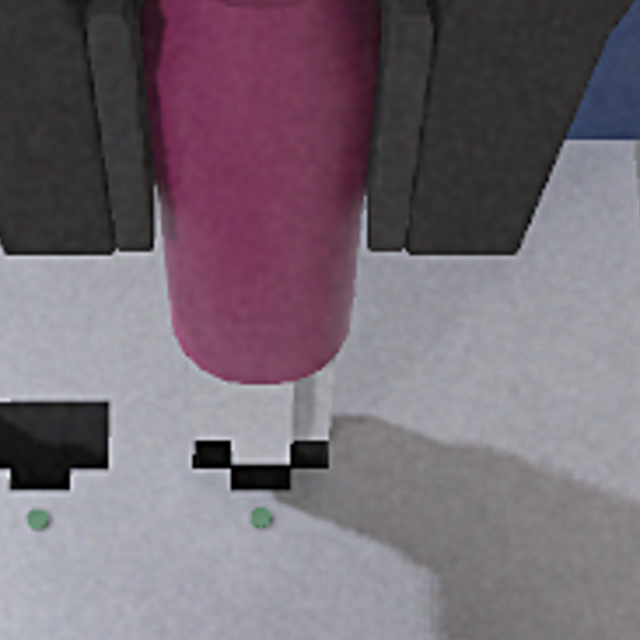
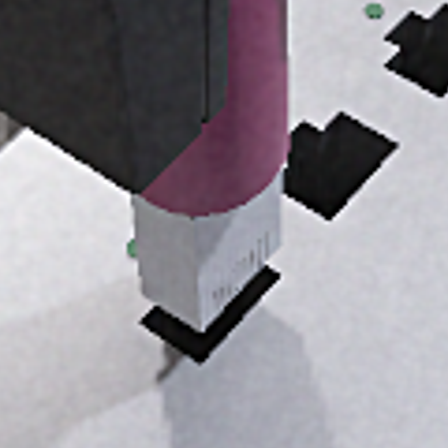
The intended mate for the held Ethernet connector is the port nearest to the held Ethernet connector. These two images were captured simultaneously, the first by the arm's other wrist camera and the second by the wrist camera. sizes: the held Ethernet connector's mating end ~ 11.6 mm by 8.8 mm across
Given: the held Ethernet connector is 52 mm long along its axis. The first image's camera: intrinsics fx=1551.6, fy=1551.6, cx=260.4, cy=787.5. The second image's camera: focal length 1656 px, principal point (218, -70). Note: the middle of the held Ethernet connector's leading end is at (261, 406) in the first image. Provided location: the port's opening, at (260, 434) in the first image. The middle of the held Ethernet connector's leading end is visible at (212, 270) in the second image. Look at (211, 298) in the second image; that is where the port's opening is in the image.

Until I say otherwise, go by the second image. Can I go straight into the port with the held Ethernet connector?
Not yet. Tilt the held Ethernet connector's tail end 4° to the right and 2° toward the viewer, pivoting on its tip. Then push it straight in.
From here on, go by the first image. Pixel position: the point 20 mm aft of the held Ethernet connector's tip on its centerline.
(261, 277)
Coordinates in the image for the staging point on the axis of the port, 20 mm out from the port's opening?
(258, 297)
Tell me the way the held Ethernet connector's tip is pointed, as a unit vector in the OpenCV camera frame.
[0.00, 0.24, 0.97]
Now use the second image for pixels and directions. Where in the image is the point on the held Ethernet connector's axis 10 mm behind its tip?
(208, 195)
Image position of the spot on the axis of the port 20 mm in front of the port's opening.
(217, 153)
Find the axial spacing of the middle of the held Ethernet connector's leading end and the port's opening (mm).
4
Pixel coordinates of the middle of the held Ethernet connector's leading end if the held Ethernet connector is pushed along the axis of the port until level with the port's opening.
(211, 300)
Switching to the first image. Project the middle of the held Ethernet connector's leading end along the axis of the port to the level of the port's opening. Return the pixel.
(261, 432)
